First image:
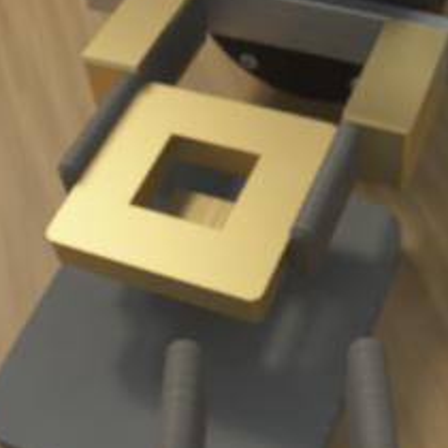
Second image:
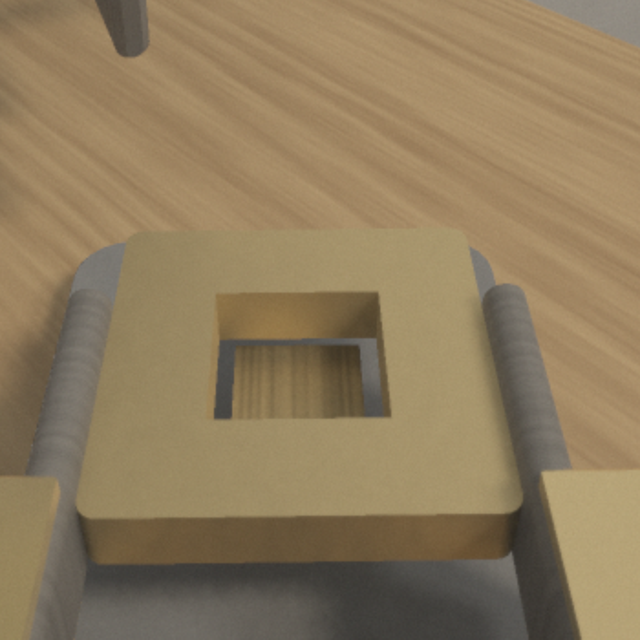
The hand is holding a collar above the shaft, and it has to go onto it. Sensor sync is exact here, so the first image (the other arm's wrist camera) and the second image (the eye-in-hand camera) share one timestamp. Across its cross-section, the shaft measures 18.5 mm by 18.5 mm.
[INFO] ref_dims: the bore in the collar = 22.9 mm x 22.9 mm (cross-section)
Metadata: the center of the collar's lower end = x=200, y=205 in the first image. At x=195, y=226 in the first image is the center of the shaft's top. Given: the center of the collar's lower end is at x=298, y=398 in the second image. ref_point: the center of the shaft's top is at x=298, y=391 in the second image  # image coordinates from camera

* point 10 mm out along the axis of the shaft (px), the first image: x=189, y=199
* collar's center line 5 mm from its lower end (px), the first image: x=197, y=191
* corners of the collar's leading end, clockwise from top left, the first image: x=151, y=107, x=340, y=153, x=261, y=326, x=53, y=261
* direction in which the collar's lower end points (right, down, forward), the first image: [0.06, 0.57, 0.82]
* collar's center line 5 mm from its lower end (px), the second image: x=298, y=373
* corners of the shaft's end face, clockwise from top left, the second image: x=235, y=345, x=359, y=344, x=367, y=442, x=230, y=444
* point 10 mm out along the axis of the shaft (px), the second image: x=297, y=341
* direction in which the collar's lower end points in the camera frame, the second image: [0.01, 0.79, 0.61]
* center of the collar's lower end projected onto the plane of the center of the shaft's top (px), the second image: x=298, y=413
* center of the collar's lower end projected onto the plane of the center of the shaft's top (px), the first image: x=202, y=213
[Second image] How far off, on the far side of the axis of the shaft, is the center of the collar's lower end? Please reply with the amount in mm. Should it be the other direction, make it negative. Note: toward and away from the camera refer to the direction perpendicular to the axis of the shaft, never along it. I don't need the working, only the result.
-4.0
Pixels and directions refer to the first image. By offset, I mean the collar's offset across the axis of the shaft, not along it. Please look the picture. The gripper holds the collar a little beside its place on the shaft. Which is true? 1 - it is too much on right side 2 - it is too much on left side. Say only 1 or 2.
1
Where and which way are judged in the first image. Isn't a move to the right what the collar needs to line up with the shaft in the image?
No
